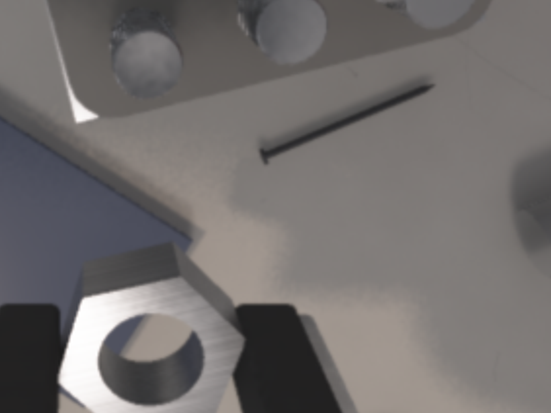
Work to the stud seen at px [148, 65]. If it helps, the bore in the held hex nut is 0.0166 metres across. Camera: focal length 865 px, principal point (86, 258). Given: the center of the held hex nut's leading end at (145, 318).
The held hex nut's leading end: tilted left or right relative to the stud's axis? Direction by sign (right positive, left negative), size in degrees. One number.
0
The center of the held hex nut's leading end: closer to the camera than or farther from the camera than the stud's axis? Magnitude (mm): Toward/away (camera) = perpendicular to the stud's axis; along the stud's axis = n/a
farther, 26 mm
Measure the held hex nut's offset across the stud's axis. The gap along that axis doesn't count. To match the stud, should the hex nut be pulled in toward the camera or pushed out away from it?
Pulled in
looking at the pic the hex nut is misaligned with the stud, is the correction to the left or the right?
to the right
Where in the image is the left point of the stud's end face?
(116, 72)
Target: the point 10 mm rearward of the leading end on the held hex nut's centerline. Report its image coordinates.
(149, 348)
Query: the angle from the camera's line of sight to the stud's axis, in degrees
14 degrees
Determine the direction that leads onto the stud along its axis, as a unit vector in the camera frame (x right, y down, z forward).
[0.00, -0.43, 0.90]
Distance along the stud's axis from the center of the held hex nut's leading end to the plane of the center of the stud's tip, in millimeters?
Can't tell exactly from nearly end-on: probably 57 to 78 mm. A side view would help.
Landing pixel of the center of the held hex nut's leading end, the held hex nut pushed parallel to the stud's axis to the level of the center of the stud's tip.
(128, 184)
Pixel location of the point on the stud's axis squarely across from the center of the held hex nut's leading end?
(175, 162)
